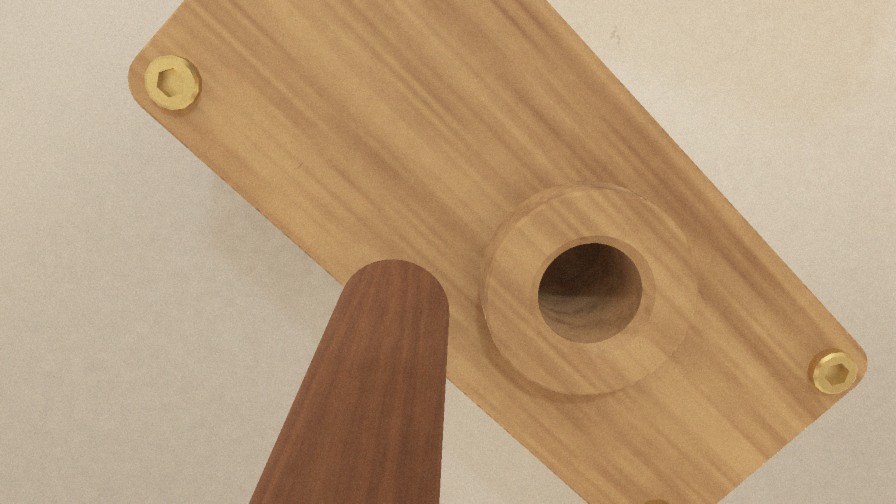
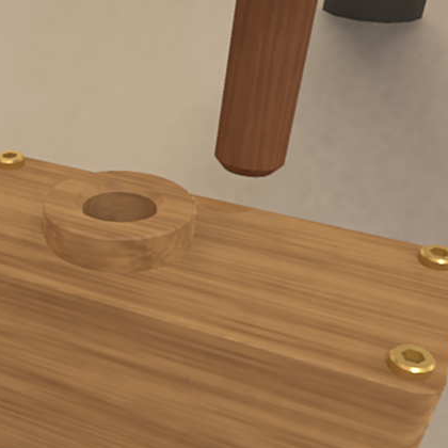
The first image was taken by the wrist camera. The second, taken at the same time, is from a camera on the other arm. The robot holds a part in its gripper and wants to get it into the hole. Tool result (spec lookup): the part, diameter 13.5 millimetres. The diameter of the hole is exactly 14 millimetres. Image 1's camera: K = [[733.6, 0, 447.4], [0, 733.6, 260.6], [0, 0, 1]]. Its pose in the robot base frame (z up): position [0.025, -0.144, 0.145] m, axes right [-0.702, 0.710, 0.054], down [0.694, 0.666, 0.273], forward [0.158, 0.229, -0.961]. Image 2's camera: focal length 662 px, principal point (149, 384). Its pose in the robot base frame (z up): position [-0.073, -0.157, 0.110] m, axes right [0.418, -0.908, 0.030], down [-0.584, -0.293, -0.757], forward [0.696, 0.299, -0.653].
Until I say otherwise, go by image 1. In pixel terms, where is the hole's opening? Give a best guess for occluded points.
(592, 297)
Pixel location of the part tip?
(395, 305)
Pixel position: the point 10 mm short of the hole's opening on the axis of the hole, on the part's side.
(613, 324)
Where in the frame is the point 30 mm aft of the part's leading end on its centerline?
(363, 439)
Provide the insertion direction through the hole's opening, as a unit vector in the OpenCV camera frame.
[-0.05, -0.27, 0.96]
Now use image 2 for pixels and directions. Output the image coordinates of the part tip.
(247, 168)
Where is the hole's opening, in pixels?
(119, 201)
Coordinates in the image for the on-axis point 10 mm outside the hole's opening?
(119, 147)
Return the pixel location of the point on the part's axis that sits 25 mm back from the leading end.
(272, 22)
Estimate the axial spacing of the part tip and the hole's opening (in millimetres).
3.5 mm
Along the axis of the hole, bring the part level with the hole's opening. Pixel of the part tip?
(245, 185)
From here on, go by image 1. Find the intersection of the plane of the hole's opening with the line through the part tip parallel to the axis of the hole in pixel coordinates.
(395, 296)
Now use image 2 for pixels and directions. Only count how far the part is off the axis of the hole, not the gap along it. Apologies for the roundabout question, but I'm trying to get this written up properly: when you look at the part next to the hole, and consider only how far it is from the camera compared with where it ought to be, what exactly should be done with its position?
Move it closer to the camera
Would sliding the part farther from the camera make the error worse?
Yes
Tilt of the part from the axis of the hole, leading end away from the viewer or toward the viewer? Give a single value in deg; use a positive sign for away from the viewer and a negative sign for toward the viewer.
-4.6
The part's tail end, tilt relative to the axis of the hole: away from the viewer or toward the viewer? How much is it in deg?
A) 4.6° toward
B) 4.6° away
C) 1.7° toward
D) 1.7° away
B
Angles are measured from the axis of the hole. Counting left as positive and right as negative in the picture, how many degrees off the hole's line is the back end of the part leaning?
-2.8°
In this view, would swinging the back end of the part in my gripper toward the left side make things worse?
No
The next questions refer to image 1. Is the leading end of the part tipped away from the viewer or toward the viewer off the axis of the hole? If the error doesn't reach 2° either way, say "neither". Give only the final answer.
neither
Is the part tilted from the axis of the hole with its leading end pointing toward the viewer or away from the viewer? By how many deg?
Toward, 1.4°
